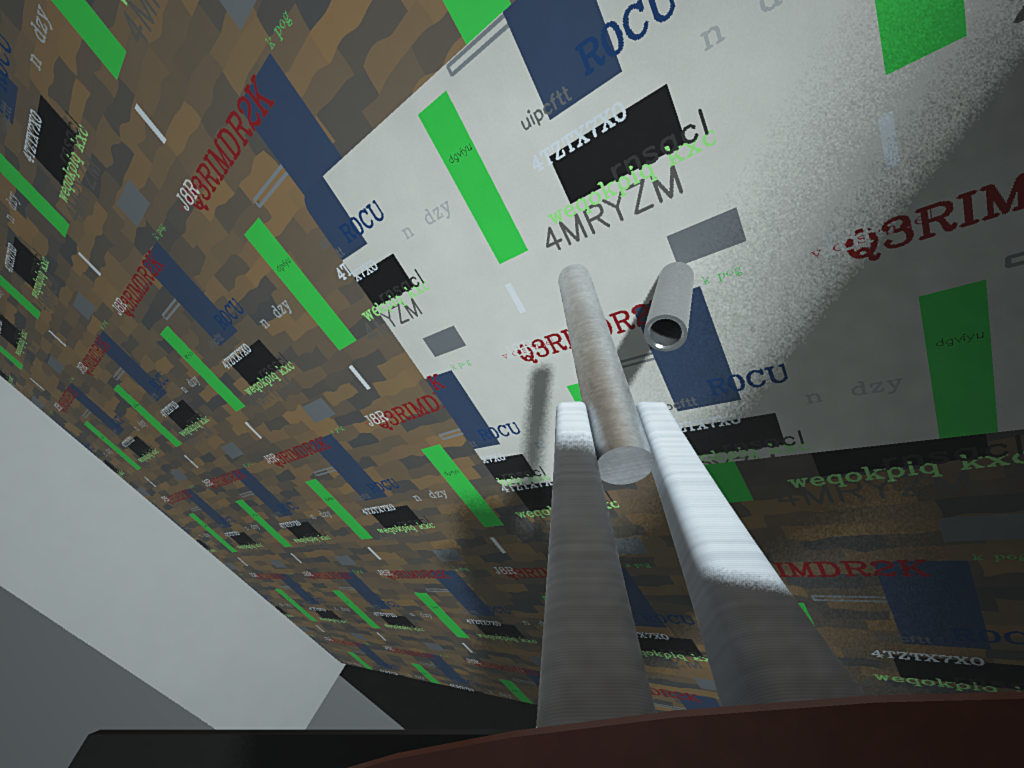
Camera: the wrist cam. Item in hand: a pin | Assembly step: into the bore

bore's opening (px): [665, 333]
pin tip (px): [574, 279]
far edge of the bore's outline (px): [659, 345]
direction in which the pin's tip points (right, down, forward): [0.00, -0.62, 0.78]
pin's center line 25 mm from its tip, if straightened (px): [552, 311]
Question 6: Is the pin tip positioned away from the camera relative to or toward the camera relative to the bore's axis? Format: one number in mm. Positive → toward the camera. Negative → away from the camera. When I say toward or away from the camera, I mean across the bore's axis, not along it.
13
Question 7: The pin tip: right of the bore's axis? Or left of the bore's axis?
left
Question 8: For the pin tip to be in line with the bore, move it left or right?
right
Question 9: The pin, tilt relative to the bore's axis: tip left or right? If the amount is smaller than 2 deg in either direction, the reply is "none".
left
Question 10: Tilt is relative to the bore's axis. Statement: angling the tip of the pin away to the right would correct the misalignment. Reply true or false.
true
